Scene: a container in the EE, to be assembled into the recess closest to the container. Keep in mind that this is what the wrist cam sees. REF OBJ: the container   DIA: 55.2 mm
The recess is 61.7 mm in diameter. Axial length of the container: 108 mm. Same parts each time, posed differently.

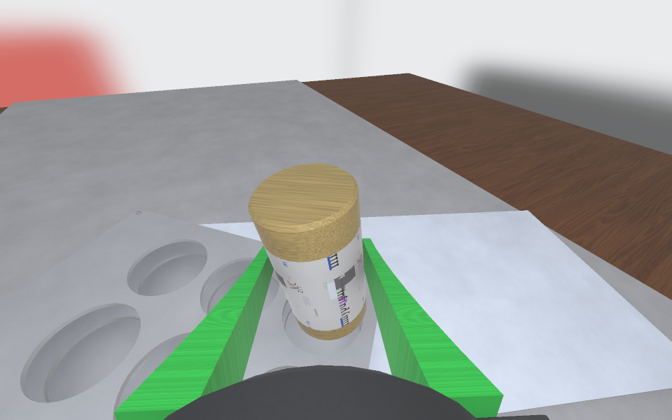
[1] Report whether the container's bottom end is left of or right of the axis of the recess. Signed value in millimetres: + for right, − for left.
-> 5.4
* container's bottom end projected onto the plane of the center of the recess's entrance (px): (330, 307)

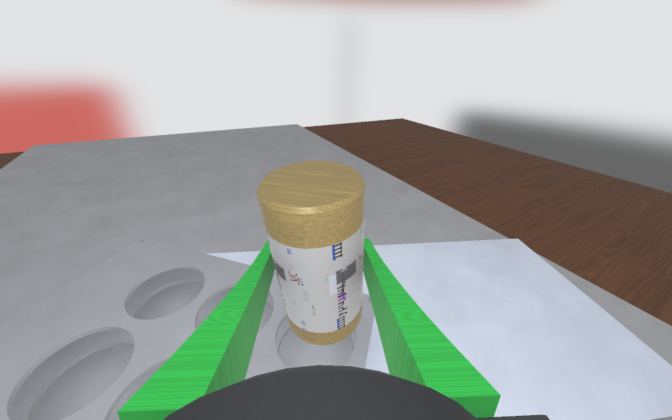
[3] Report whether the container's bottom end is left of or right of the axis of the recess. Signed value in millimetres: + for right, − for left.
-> 6.5
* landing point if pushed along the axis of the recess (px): (324, 327)

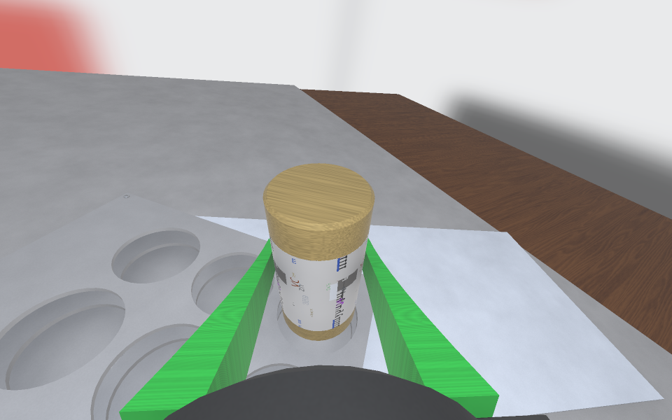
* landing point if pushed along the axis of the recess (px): (318, 307)

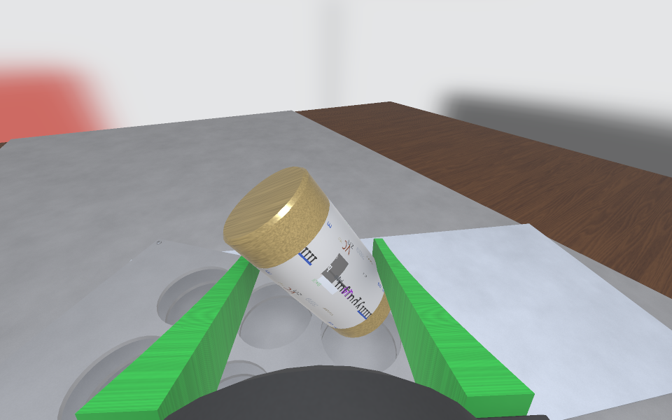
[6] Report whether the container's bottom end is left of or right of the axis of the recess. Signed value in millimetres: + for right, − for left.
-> -4.1
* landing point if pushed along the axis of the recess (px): (357, 320)

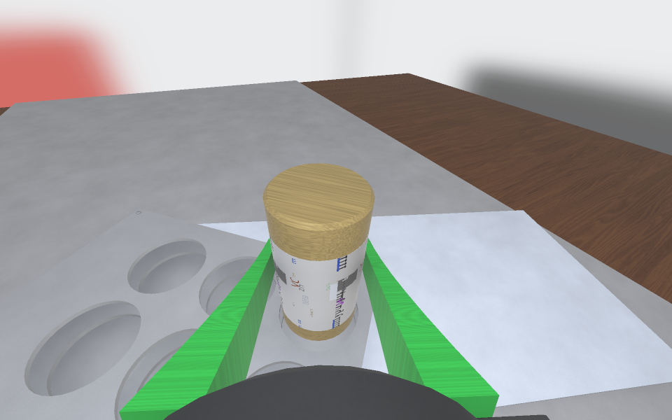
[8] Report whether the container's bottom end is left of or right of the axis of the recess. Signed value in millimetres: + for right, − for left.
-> 0.0
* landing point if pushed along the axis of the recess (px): (319, 309)

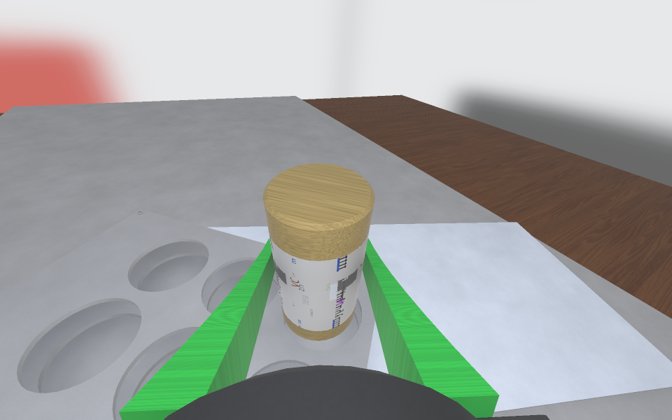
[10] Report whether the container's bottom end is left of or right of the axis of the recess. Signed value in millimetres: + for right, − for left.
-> -3.4
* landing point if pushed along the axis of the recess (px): (318, 309)

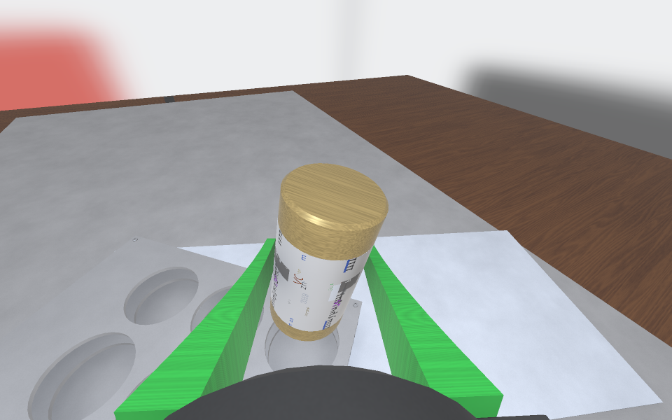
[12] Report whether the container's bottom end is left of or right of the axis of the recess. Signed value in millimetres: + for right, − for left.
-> 5.5
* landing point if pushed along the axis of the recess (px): (308, 330)
